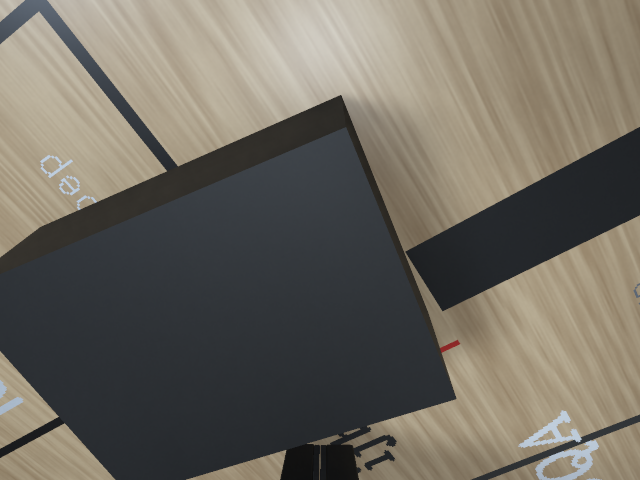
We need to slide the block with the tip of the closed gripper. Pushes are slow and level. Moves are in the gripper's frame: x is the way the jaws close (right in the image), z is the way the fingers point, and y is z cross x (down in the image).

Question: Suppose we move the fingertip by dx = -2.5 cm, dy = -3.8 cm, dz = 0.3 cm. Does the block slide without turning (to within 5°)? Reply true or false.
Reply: false
